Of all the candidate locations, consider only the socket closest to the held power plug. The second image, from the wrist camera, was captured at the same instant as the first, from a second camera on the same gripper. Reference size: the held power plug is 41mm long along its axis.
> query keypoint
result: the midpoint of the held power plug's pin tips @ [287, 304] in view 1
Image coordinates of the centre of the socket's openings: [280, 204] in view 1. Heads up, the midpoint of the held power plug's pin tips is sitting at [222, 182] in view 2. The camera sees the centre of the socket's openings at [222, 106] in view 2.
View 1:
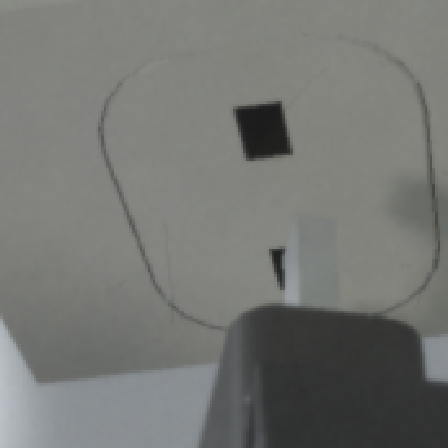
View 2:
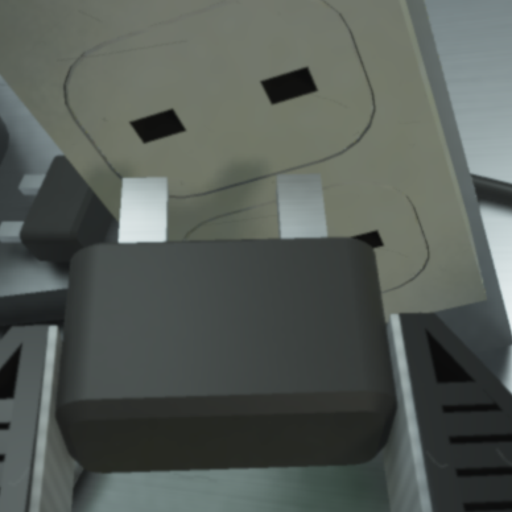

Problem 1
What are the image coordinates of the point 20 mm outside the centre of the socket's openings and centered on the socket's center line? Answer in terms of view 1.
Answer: [284, 335]
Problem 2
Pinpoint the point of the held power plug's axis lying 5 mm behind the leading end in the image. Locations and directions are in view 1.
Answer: [288, 339]
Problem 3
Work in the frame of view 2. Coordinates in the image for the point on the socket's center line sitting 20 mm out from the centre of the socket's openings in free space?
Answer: [224, 205]
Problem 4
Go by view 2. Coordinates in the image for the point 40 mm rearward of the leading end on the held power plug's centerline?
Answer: [228, 434]
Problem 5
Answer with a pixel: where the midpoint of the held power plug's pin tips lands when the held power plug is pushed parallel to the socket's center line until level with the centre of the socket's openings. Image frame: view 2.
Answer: [220, 109]
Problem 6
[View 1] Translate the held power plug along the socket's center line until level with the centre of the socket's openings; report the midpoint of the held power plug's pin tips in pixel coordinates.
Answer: [284, 206]
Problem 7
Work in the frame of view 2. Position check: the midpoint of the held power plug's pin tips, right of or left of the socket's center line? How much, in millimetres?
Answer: 0 mm
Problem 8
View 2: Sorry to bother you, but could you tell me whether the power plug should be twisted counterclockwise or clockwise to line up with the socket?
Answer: Counterclockwise
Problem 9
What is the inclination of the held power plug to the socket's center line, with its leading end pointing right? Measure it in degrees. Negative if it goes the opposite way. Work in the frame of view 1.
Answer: 0.0
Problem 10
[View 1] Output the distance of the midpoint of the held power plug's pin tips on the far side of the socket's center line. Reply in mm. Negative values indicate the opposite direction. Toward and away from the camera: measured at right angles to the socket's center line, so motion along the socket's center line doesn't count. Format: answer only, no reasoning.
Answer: 0
